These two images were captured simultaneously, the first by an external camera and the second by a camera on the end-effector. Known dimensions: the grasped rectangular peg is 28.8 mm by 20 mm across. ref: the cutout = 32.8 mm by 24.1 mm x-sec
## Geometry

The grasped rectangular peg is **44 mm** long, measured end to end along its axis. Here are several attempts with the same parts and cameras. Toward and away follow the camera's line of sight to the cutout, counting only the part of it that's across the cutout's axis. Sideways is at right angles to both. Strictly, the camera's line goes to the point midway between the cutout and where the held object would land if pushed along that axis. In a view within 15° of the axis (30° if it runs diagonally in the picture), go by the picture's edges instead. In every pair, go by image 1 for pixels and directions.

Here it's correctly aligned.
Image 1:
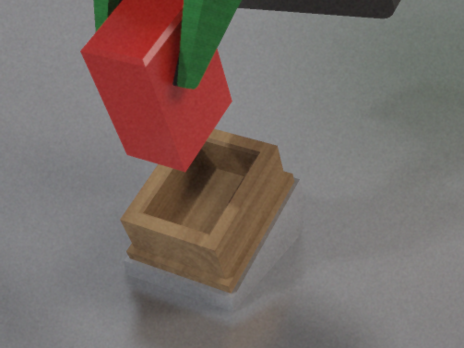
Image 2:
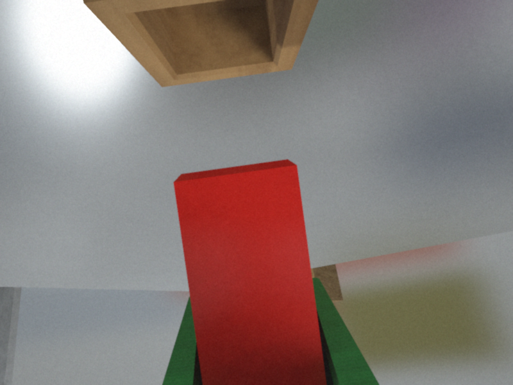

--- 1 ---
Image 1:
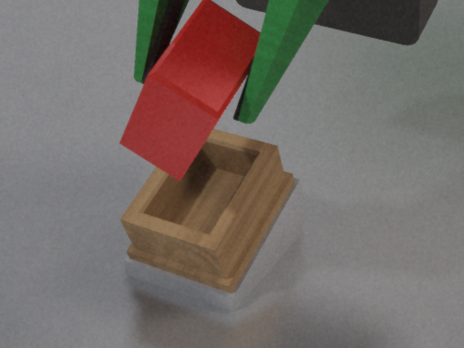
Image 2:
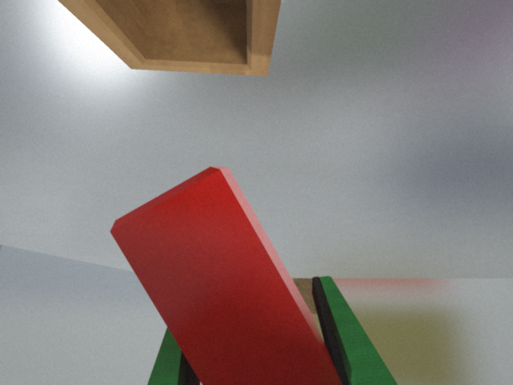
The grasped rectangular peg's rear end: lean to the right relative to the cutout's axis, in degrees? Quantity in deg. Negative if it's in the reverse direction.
+21
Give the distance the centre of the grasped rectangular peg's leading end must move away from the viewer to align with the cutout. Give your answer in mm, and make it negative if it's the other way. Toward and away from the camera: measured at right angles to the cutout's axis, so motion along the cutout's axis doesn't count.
+1
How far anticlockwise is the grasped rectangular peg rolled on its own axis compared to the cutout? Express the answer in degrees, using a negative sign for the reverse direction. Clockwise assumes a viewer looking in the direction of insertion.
0
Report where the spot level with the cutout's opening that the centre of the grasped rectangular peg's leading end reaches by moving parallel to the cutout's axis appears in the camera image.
(196, 187)
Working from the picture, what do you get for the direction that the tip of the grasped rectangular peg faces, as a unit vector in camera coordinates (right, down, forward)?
[-0.34, 0.38, 0.86]

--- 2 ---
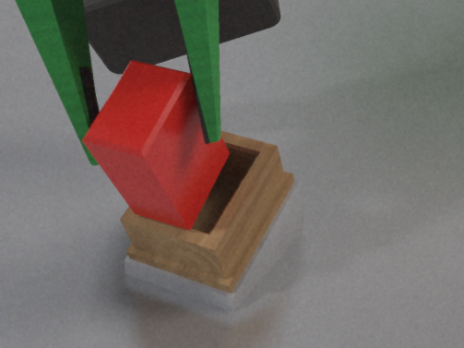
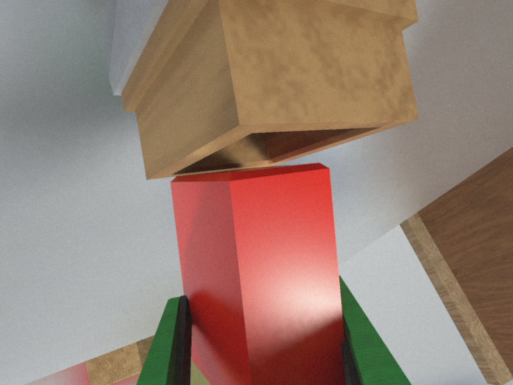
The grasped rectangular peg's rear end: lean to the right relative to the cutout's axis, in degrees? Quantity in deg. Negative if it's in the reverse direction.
-5
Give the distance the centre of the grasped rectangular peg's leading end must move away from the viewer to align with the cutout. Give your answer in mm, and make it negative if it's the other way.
+1
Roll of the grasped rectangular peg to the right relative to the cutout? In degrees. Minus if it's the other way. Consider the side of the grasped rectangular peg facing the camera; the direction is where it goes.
+1
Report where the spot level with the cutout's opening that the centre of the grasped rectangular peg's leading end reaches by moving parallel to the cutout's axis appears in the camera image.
(185, 189)
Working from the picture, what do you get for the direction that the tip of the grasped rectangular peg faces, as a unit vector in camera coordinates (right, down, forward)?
[0.19, 0.54, 0.82]
